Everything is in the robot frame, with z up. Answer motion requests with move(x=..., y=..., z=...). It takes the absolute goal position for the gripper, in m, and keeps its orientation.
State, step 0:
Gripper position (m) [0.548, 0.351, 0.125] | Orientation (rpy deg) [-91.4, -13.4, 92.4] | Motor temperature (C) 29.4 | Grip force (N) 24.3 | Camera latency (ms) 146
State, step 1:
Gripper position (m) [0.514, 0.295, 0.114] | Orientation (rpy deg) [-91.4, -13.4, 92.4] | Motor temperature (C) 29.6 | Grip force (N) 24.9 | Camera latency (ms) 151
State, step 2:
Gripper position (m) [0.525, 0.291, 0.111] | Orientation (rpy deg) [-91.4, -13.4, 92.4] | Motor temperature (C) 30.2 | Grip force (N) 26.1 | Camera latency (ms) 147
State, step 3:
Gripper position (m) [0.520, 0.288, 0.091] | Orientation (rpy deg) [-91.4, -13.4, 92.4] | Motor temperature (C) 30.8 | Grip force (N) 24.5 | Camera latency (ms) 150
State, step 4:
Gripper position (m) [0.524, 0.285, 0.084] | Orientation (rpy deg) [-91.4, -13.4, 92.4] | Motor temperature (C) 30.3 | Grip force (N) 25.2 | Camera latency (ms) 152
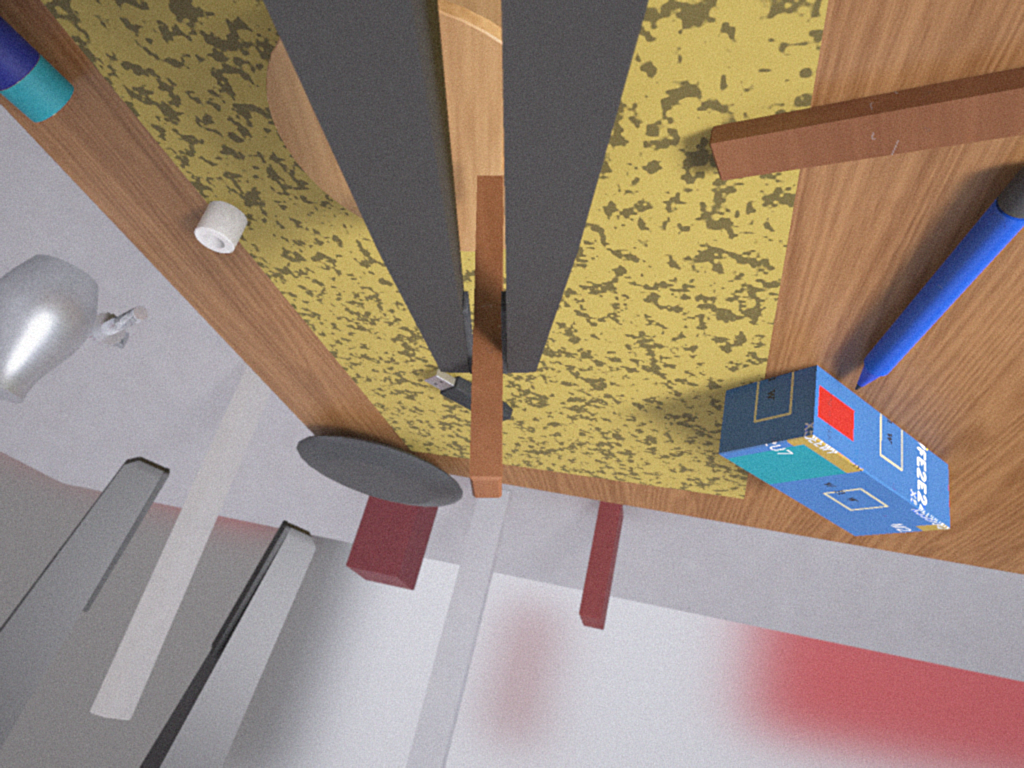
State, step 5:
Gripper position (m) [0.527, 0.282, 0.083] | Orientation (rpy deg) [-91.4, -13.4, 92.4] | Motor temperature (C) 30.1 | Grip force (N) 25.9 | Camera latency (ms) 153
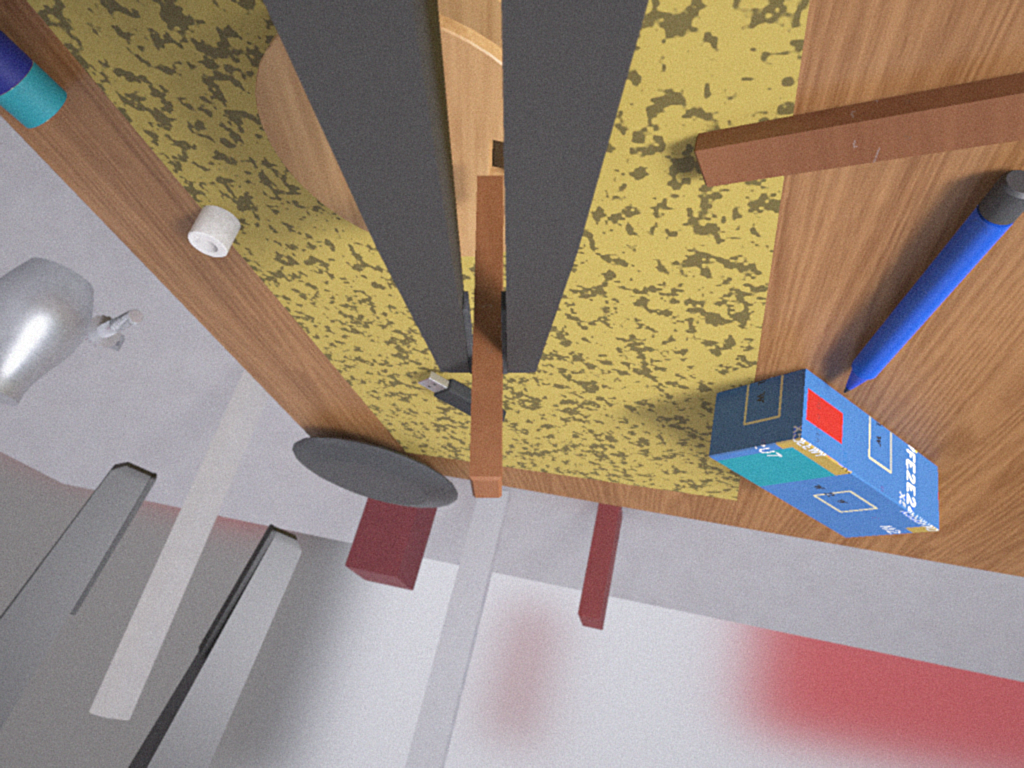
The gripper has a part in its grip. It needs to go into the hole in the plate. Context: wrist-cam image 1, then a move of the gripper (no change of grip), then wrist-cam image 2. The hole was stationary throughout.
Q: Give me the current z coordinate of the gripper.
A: 0.083 m
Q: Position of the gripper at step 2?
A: [0.525, 0.291, 0.111]
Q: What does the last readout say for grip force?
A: 25.9 N
